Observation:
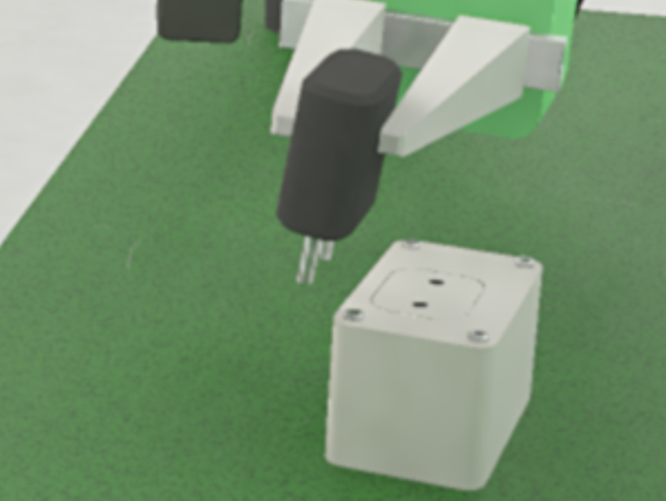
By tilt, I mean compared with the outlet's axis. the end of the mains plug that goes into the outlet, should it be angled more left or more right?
right
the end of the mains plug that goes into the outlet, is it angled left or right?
left
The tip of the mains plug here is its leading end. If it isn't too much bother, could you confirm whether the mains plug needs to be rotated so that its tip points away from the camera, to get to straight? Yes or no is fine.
No
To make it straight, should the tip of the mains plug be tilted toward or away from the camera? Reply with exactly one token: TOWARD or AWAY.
TOWARD
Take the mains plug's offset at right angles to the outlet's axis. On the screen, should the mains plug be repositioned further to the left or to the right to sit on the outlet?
It should be repositioned further to the right.
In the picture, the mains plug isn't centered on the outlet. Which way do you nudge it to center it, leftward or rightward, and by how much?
Rightward, 33.7 mm
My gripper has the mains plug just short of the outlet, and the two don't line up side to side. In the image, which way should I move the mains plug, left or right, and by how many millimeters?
Right, 33.7 mm
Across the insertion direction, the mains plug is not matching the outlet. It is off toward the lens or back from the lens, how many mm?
Toward the lens, 9.2 mm.
